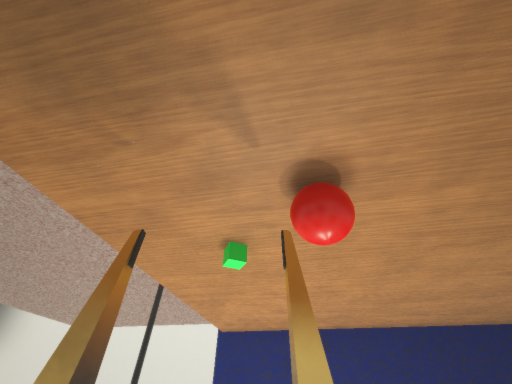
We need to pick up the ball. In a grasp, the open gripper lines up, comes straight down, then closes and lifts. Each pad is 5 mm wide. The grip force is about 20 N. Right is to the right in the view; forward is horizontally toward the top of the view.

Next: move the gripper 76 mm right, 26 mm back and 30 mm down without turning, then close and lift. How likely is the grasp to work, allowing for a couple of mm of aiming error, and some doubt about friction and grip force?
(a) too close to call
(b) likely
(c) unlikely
b
